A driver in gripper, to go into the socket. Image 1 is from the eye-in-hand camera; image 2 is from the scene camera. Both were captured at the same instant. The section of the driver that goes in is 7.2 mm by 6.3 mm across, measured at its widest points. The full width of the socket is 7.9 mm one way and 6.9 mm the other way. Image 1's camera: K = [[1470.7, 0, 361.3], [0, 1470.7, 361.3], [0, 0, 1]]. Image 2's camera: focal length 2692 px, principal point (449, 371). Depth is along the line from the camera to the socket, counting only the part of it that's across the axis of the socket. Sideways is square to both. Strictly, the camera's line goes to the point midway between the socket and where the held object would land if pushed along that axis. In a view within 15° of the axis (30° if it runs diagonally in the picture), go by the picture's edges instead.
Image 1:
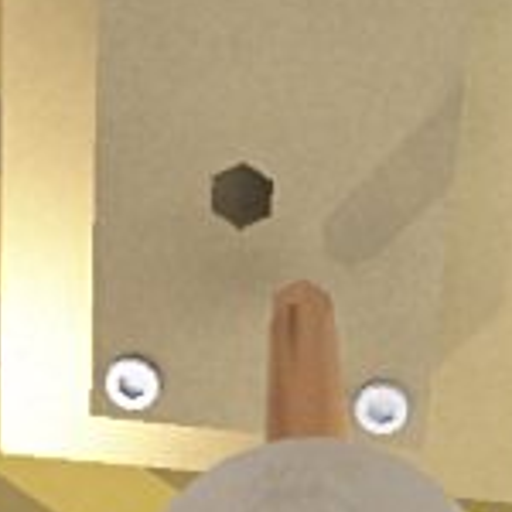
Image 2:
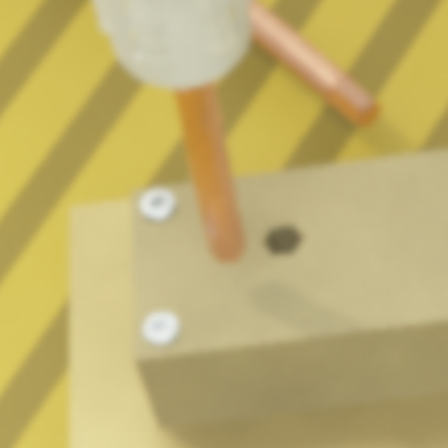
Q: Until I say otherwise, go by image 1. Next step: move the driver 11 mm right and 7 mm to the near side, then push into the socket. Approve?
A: Not yet. That move goes the wrong way. Swing the driver's rear end 4° left and 5° to the far side, pivoting on its tip. Move the driver 11 mm left and 7 mm to the near side. Then slide it straight in.
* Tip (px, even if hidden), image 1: (301, 308)
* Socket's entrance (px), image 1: (241, 196)
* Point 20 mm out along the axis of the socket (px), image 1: (216, 245)
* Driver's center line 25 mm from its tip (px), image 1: (304, 382)
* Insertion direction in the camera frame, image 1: [0.05, -0.36, 0.93]
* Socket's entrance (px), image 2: (283, 239)
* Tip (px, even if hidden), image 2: (227, 249)
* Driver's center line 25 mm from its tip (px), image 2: (212, 176)
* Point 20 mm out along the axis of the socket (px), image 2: (266, 175)
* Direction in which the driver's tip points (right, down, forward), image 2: [0.04, 0.49, 0.87]
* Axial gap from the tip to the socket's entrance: 10 mm
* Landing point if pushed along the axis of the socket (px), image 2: (236, 281)
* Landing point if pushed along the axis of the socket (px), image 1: (309, 281)
